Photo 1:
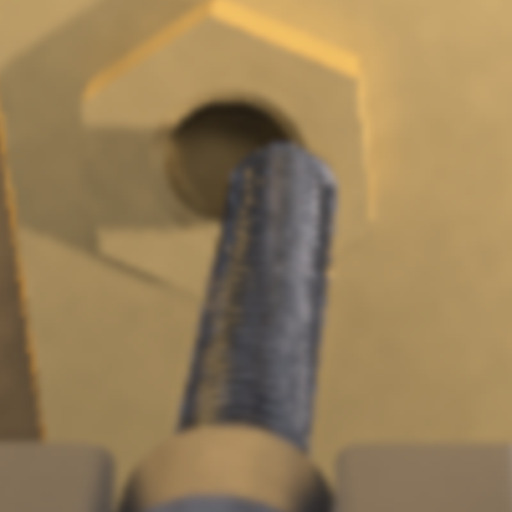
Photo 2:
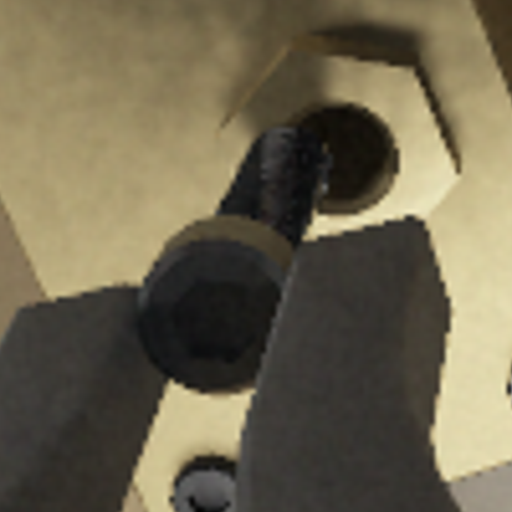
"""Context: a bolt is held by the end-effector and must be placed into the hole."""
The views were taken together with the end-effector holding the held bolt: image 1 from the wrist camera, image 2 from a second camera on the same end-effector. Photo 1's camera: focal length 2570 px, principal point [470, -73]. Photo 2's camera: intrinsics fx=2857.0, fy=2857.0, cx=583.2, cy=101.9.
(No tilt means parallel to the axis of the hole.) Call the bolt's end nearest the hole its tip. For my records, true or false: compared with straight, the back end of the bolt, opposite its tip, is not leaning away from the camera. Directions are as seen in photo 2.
True
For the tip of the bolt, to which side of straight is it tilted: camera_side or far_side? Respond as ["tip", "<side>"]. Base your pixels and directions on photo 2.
["tip", "far_side"]
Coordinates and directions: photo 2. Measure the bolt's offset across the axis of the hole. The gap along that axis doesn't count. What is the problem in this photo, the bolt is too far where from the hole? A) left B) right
A
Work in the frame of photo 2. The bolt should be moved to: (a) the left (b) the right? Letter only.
b
